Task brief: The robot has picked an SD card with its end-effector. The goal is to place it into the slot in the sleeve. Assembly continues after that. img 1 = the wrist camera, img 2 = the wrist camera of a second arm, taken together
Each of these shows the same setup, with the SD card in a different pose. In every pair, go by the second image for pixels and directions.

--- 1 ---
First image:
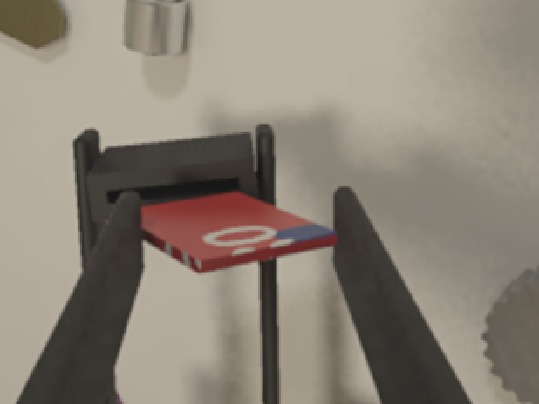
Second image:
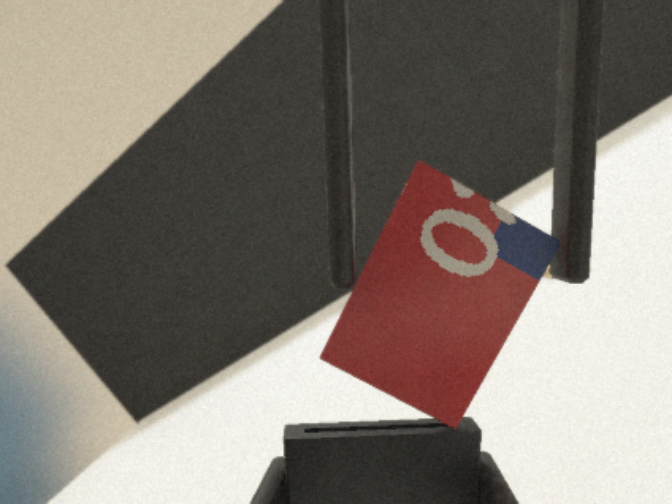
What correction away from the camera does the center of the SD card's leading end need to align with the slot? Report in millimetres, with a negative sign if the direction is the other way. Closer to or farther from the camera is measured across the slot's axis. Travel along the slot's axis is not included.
1
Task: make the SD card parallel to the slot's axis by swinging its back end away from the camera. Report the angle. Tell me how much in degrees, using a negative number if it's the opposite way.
-2
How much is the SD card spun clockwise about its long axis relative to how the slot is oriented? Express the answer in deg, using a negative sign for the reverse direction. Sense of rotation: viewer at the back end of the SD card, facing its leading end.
5
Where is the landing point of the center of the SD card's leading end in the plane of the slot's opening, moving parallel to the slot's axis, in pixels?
(388, 429)
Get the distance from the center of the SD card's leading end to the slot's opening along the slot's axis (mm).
6 mm

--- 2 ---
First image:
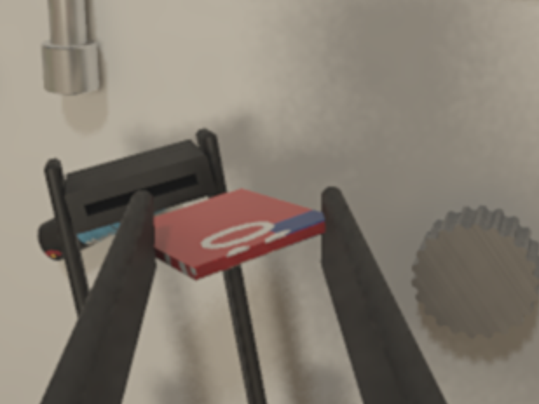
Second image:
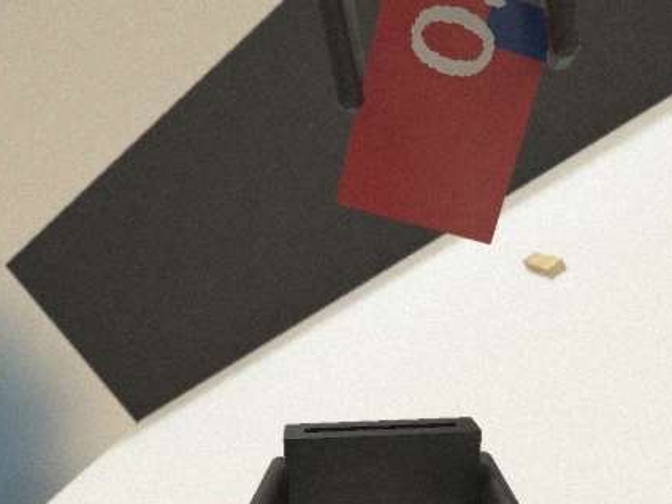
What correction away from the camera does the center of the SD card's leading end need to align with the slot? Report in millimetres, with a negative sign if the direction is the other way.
-2
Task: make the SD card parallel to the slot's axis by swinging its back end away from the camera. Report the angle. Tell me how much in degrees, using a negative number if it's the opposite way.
-1
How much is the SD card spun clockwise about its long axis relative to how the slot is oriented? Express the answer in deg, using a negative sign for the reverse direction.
2
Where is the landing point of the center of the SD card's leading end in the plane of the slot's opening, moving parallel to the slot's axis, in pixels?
(415, 423)
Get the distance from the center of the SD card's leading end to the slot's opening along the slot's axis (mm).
31 mm

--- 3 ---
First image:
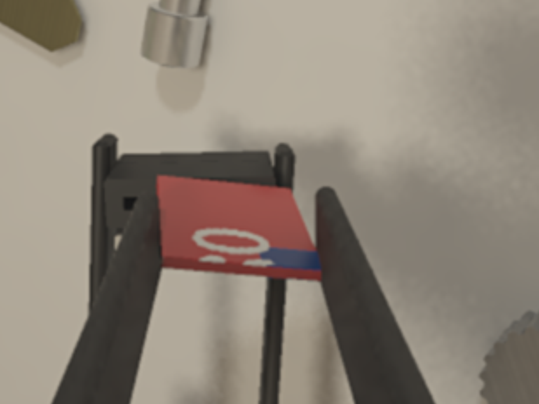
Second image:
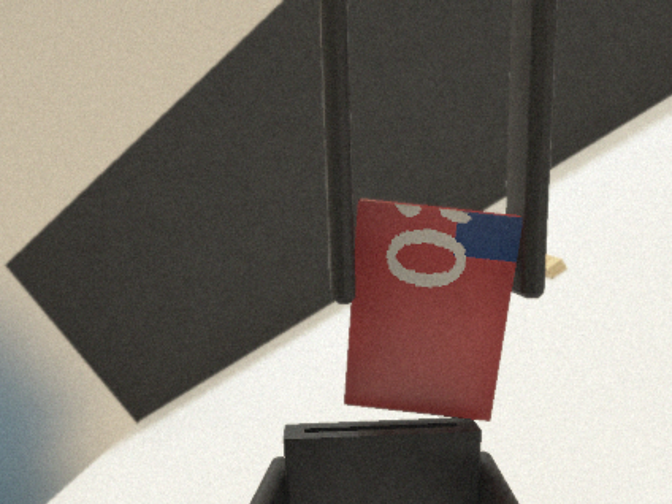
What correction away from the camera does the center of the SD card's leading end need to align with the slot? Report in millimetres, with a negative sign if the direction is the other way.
-4
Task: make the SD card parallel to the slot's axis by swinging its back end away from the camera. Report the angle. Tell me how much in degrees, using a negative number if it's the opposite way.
8
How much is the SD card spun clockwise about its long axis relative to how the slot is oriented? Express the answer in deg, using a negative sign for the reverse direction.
9
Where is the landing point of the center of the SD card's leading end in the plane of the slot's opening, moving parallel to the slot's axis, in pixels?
(417, 421)
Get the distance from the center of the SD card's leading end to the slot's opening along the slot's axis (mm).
2 mm

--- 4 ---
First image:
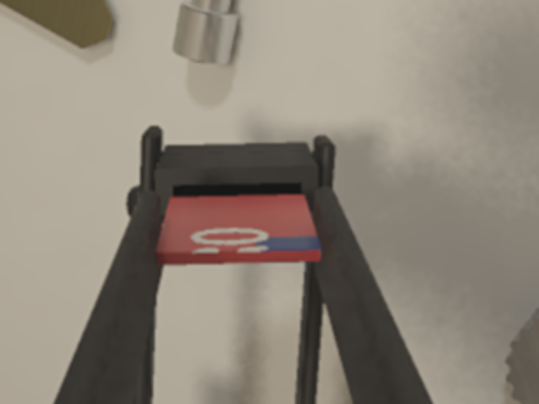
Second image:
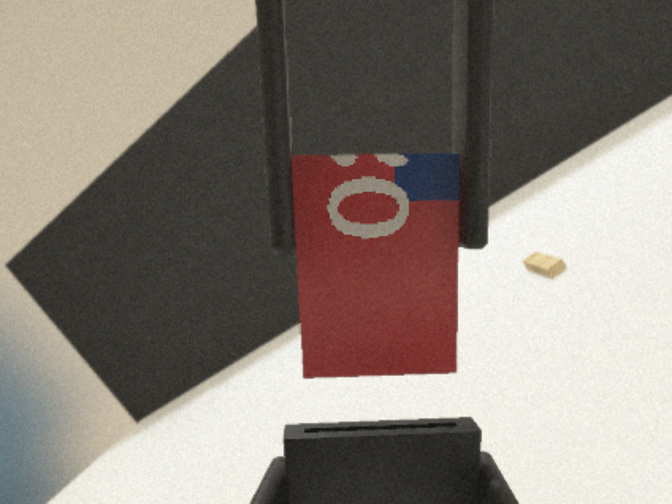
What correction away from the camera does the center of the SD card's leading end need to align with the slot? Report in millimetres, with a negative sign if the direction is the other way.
0
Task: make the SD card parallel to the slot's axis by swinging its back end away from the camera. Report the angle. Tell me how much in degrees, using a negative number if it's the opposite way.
0
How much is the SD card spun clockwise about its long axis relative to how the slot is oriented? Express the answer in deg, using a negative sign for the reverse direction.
0
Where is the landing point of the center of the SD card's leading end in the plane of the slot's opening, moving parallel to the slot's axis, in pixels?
(381, 427)
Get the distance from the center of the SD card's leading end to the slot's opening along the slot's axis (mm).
9 mm

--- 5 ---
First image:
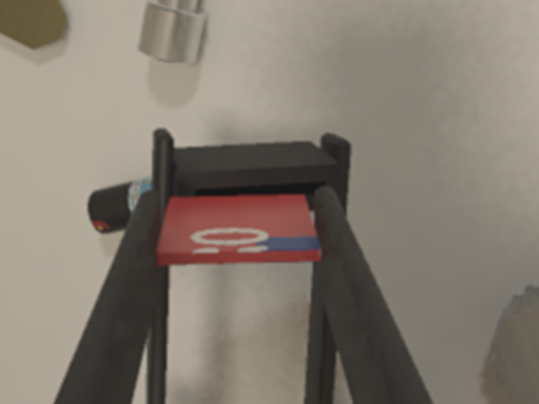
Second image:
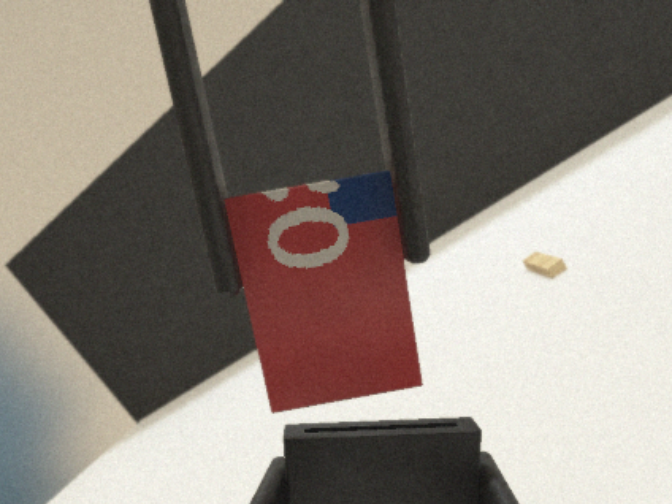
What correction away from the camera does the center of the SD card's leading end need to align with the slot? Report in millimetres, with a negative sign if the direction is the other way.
1
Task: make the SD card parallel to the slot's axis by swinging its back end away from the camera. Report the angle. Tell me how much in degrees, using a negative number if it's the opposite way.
0
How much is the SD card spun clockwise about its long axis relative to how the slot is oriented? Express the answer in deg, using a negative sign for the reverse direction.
0
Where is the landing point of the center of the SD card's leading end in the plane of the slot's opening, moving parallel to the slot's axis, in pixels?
(348, 429)
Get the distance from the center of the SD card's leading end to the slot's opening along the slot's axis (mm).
5 mm
